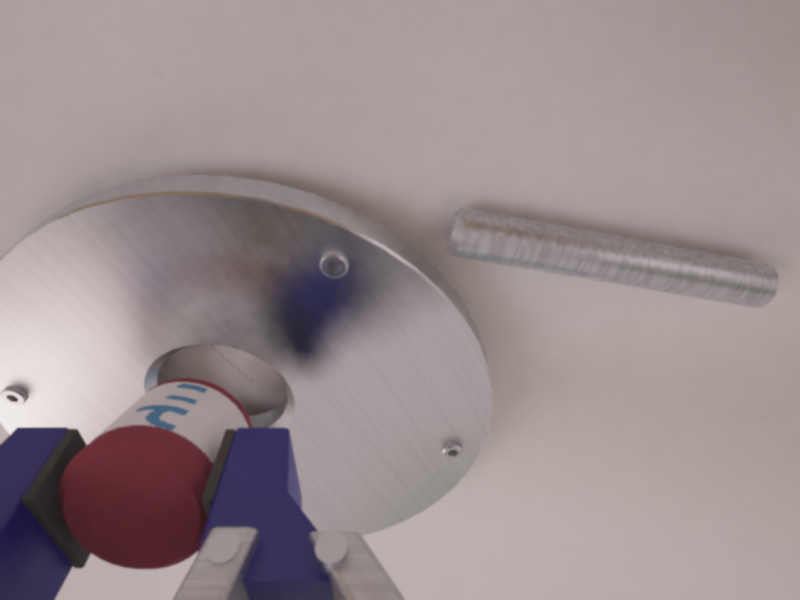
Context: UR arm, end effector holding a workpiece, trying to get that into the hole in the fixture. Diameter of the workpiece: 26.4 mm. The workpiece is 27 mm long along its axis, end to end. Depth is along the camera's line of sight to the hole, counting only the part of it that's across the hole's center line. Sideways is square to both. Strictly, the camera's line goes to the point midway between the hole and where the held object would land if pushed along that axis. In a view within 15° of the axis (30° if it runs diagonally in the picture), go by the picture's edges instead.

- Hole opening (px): (220,399)
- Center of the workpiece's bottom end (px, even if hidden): (195,430)
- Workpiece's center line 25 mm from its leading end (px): (139,503)
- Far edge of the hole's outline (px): (205,436)
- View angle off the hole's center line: 50.5 degrees
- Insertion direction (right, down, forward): [-0.01, -0.59, 0.81]
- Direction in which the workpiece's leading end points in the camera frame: [-0.02, -0.25, 0.97]
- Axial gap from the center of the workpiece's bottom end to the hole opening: 6 mm
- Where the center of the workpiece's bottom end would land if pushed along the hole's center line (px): (204,408)
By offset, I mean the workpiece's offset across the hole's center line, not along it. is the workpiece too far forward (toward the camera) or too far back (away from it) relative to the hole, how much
too far back, 5 mm
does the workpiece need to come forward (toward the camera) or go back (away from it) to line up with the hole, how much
forward, 5 mm
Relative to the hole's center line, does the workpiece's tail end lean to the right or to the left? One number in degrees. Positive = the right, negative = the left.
-8.9
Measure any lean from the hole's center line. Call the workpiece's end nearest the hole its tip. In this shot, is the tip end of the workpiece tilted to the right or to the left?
It's tilted to the right.
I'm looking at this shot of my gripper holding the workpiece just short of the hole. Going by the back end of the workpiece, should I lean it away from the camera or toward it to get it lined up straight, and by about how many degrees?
Away from the camera, 20.2°
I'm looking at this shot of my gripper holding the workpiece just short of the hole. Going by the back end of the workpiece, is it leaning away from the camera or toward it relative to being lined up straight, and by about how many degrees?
Toward the camera, 20.2°
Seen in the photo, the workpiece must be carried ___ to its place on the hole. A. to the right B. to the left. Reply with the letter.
A
